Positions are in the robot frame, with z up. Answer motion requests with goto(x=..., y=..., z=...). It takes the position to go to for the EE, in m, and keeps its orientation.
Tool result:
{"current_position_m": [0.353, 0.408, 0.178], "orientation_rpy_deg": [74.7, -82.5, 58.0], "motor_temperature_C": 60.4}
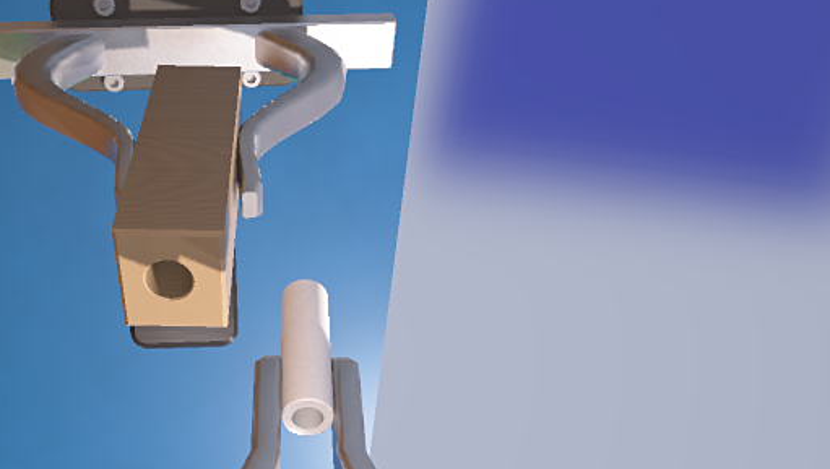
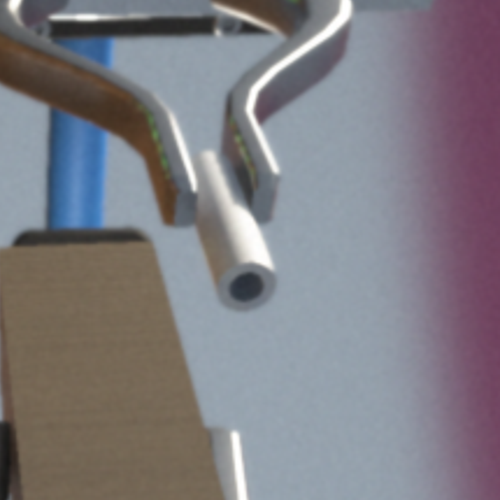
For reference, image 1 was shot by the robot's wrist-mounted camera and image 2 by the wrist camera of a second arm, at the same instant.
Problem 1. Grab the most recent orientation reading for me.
[74.7, -82.5, 58.0]
